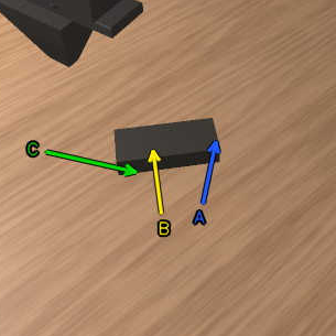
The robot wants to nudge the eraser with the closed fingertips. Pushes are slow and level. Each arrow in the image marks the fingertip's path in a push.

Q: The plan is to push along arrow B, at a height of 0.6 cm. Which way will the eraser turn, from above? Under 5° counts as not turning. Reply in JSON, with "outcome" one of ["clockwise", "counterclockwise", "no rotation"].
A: {"outcome": "clockwise"}
